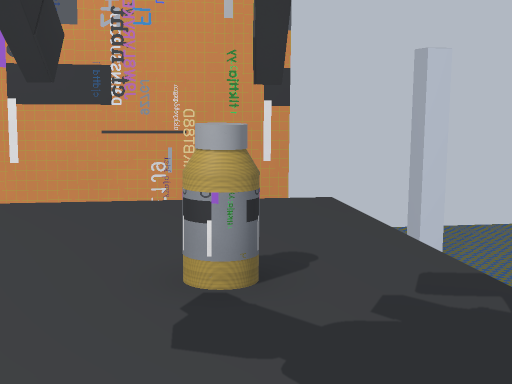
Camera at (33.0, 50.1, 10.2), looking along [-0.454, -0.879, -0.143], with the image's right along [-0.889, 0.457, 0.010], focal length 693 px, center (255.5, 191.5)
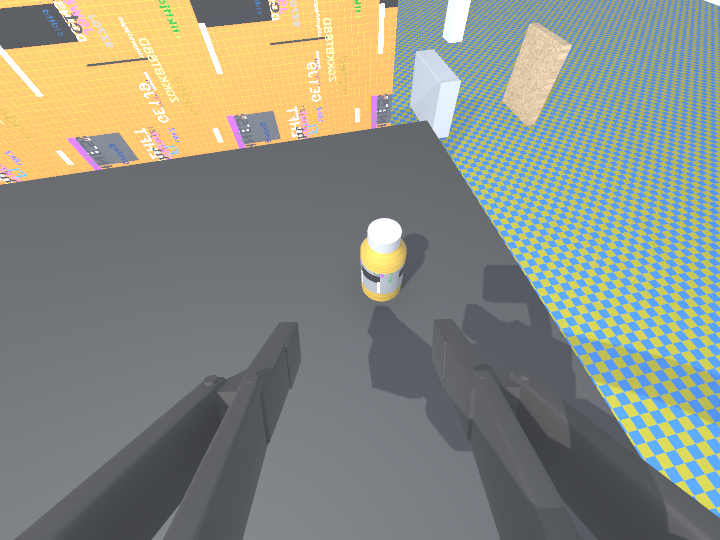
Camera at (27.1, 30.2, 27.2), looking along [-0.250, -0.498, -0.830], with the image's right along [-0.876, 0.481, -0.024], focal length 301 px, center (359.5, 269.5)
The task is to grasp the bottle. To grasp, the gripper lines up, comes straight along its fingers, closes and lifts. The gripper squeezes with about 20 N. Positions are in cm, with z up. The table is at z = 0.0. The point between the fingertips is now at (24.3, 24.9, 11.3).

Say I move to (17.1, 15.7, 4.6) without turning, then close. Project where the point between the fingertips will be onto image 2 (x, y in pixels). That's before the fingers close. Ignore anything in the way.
(384, 248)

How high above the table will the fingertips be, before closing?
4.6 cm

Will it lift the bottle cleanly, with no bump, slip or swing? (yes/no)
yes

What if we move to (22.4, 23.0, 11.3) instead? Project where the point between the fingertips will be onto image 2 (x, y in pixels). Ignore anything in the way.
(377, 297)
